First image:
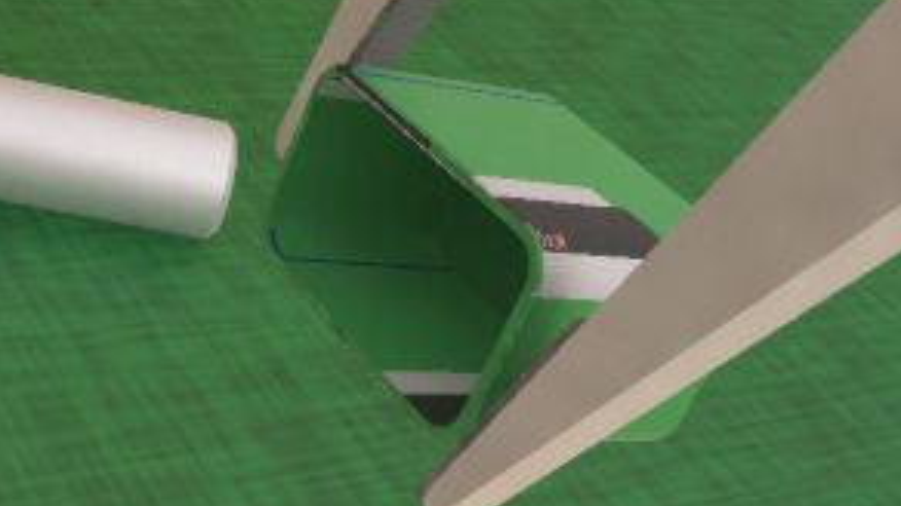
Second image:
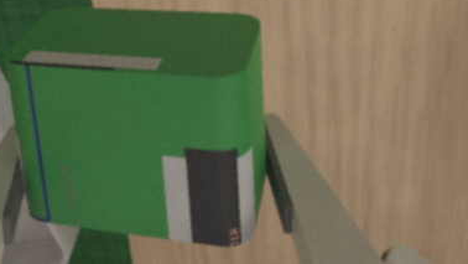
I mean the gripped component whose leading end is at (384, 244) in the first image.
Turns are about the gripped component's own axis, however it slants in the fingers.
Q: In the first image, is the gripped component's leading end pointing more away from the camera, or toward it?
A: Toward

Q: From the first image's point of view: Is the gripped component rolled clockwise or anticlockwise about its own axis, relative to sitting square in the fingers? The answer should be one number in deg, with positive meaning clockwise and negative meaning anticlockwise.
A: -17.8
